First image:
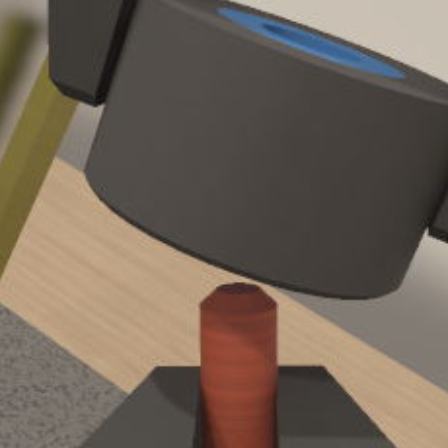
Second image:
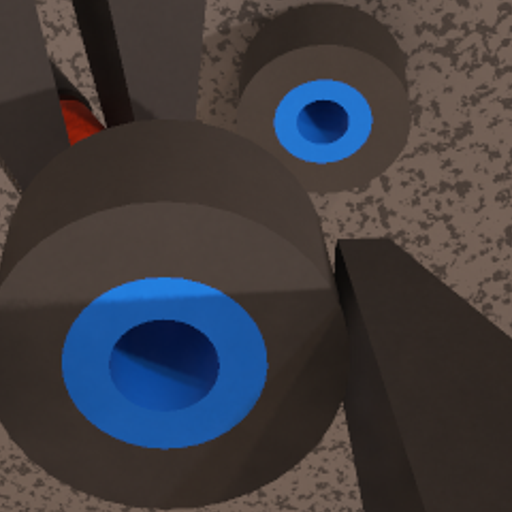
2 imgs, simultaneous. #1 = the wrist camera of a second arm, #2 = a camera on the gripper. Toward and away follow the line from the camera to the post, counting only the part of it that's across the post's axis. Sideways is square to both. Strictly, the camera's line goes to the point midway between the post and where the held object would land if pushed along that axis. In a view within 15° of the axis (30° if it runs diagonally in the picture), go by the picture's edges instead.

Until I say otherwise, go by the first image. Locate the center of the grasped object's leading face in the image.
[240, 226]
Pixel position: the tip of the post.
[237, 288]
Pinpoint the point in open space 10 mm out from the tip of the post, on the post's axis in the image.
[236, 190]
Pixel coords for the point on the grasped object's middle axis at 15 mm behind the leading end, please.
[295, 84]
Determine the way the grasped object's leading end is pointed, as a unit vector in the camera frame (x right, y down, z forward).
[-0.31, 0.87, 0.38]
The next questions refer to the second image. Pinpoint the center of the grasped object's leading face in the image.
[164, 264]
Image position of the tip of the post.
[144, 224]
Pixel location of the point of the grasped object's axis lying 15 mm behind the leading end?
[164, 341]
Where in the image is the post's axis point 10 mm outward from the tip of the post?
[178, 266]
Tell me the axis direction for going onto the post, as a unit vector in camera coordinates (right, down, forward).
[-0.31, -0.43, 0.85]
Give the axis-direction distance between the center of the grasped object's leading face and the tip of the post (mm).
6 mm
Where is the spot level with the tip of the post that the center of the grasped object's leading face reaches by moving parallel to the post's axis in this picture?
[144, 240]
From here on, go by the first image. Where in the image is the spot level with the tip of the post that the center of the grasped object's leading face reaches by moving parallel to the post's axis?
[241, 283]
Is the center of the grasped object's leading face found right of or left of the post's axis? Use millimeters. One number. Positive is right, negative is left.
0
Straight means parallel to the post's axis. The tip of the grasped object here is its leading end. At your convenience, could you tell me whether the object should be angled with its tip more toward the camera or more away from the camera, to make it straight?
Toward
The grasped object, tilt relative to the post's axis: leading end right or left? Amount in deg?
left, 21 degrees
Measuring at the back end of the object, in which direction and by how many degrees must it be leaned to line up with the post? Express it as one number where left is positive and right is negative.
+21°
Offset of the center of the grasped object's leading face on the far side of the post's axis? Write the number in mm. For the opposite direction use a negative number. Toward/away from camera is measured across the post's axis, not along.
2
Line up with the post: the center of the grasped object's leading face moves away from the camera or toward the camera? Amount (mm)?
toward, 2 mm
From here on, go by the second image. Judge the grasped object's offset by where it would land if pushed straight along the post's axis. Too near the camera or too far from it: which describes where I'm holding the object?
Too far from it.
